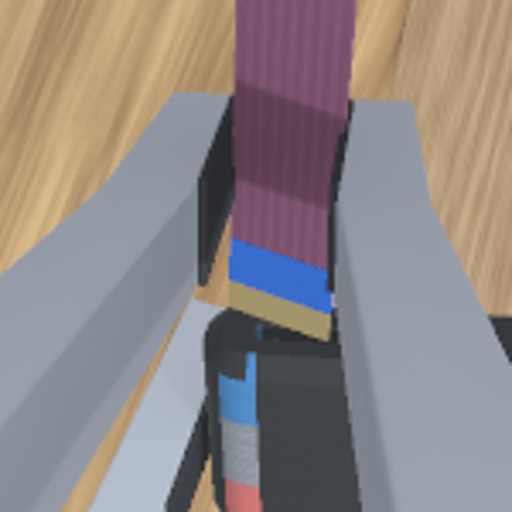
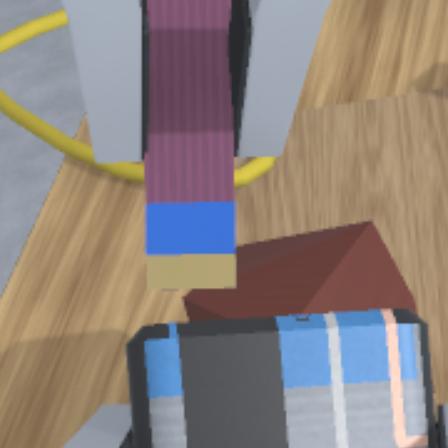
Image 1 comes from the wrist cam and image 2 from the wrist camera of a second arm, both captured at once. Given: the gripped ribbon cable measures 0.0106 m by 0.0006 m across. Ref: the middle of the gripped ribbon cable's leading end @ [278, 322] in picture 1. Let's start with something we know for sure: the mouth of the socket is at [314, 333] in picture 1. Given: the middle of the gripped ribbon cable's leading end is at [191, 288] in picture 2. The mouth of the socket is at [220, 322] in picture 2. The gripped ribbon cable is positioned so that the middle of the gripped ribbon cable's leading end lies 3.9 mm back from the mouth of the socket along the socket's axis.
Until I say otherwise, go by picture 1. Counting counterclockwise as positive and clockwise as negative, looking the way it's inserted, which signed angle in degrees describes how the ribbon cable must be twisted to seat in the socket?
18°
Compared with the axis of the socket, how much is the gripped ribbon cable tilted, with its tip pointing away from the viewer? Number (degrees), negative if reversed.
4
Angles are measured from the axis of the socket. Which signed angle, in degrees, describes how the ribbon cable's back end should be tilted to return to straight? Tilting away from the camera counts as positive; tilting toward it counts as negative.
+4°
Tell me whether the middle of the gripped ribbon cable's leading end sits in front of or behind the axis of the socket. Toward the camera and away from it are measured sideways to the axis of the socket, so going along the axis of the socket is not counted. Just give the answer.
in front
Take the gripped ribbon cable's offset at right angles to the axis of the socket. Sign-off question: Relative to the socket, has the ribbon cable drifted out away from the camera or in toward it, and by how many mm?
In toward the camera, 2 mm
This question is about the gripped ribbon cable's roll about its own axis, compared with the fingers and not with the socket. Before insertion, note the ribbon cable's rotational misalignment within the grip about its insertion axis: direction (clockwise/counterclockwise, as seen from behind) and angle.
Clockwise, 18°
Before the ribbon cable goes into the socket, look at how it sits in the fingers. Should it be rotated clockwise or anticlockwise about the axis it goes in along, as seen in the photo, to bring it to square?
It should be rotated anticlockwise.
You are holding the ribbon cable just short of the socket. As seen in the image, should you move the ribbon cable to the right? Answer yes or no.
Yes
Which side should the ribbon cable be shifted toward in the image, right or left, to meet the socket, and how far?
Right, 4 mm
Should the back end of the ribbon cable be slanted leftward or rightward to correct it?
It should be slanted leftward.
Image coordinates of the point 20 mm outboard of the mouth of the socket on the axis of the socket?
[313, 185]
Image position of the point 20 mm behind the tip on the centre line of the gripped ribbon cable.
[286, 178]
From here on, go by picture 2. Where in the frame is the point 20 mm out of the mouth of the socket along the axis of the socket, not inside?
[207, 154]
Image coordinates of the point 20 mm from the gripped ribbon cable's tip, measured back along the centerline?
[188, 115]
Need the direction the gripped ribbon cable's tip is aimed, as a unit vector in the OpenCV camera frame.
[0.01, 1.00, 0.05]
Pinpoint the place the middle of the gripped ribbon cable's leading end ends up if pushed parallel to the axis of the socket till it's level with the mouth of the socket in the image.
[194, 322]
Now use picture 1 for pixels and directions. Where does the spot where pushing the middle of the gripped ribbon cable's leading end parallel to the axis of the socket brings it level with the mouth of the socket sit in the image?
[279, 349]
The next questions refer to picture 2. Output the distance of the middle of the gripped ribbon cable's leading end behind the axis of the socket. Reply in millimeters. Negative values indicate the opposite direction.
-3
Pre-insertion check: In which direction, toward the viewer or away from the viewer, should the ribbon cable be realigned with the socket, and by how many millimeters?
Away from the viewer, 3 mm
